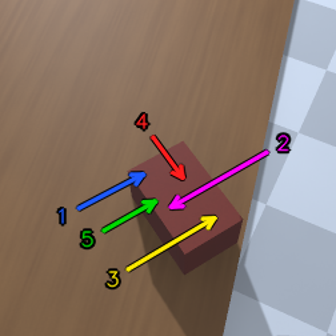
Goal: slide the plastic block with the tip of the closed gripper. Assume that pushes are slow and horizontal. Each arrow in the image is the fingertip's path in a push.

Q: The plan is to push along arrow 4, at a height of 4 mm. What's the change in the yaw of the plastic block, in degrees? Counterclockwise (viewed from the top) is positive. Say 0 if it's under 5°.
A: -8
